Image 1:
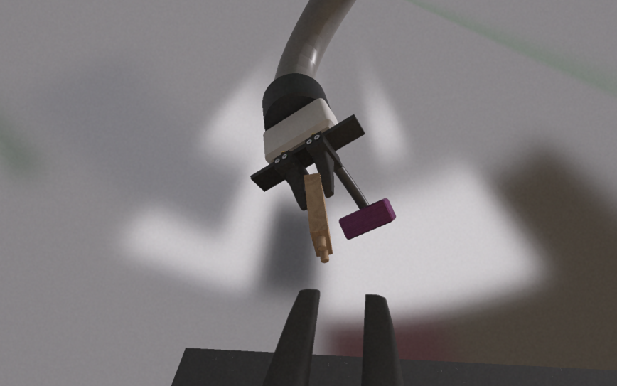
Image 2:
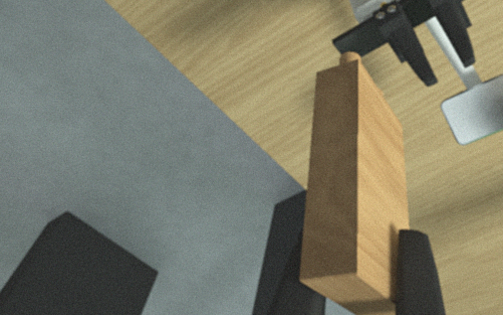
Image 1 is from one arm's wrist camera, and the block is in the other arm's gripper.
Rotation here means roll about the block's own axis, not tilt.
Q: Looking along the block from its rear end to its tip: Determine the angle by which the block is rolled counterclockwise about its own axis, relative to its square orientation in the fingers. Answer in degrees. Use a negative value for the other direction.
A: 21.9

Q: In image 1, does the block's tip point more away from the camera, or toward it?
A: Toward
